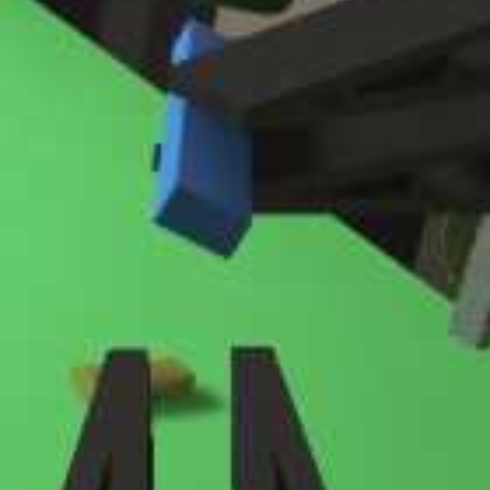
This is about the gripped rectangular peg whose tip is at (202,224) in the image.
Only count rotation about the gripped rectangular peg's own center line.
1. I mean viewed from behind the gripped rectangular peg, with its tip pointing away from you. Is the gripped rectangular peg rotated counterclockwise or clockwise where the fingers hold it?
counterclockwise

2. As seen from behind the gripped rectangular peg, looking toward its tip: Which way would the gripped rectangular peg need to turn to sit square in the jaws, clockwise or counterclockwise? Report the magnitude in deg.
clockwise, 18°

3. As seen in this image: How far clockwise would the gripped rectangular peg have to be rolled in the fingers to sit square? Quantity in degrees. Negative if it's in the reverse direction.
-18

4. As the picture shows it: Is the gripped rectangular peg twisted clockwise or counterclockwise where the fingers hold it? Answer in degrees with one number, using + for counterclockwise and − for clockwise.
-18
